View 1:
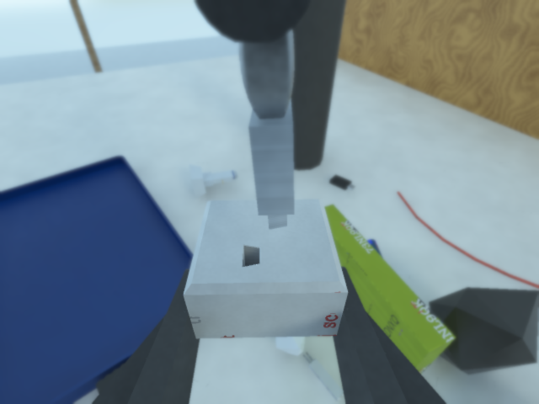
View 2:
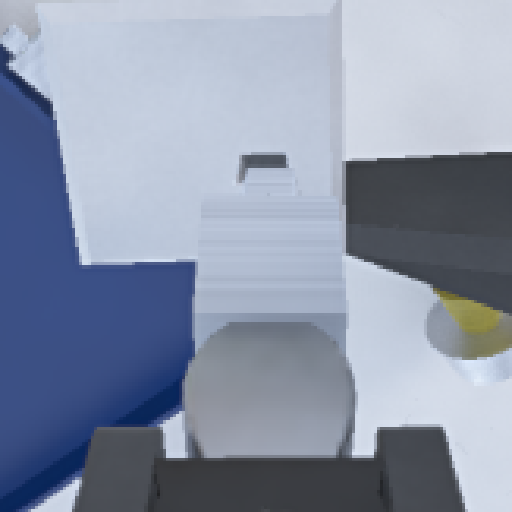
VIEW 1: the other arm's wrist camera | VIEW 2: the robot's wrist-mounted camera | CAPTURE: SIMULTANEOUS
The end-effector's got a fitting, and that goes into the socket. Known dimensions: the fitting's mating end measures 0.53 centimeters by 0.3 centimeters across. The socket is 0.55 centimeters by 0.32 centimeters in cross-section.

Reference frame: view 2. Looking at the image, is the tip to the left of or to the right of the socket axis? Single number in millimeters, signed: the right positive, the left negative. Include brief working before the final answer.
Tip at (270, 180), socket at (263, 168)
Gap along the axis ≈ 9.7 mm
Pushed straight in, it lands at (270, 123)
Its miss has a component of 6.4 px to the right
Scale that way ≈ 10.59 px/mm
Offset = 6.4 / 10.59 = 0.6 mm
Answer: +0.6
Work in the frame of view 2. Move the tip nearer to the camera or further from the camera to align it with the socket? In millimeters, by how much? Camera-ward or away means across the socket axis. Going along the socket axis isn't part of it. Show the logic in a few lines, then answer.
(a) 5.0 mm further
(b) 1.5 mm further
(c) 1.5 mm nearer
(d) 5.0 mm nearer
View 2: tip at (270, 180), socket at (263, 168)
View 1: tip at (278, 219), socket at (251, 255)
Let g be the gap along the axis, d the offset away from view 2's camera, and s the offset to the right in view 2
s ≈ 0.6 mm
In view 2 it looks 1.0 mm out along the axis: 0.54 g + 0.84 d = 1.0
In view 1 it looks 4.9 mm across the axis (right is positive): -0.99 d - 0.13 s = 4.9
Solving: g = 9.7 mm, d = -5.0 mm
Answer: a
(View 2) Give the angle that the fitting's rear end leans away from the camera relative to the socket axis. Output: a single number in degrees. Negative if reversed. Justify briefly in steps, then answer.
Tip at (270, 180)
30 mm back along its center line: (269, 464)
If it were straight, that would be at (268, 444)
The difference has a component of 21.3 px further from the camera
At about 11.29 px/mm, that's 21.3 / 11.29 = 1.9 mm
Its rear end leans asin(1.9 / 30) = 4° that way, so its tip points nearer to the camera
Answer: +4
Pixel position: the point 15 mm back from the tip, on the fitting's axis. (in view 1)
(273, 137)
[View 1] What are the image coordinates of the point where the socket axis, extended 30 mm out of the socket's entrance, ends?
(242, 97)
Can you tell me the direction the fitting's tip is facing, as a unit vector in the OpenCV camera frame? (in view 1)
[0.06, 0.80, 0.60]
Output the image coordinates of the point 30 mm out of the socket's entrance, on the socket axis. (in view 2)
(260, 392)
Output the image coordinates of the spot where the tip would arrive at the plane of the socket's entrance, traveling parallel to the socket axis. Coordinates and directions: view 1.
(277, 258)
